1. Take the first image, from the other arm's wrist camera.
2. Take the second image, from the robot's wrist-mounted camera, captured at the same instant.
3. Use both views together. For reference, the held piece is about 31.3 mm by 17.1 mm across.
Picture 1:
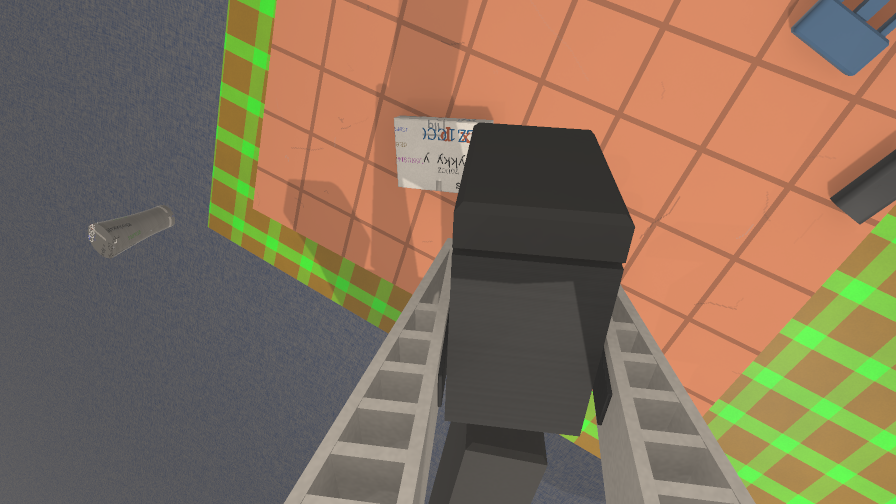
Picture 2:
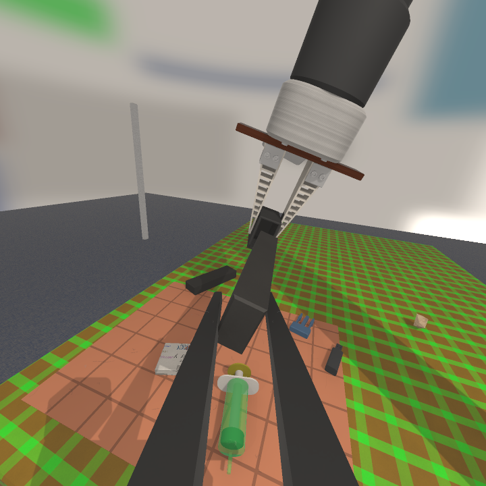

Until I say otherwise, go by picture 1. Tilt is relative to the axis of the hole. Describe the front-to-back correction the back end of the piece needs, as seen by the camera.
Leaning away from the camera
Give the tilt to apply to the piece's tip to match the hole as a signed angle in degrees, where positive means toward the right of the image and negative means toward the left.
-8°
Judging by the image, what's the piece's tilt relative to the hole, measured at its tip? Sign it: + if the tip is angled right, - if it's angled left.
8°
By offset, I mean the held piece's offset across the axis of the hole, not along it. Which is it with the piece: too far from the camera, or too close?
Too far from the camera, 5 mm.
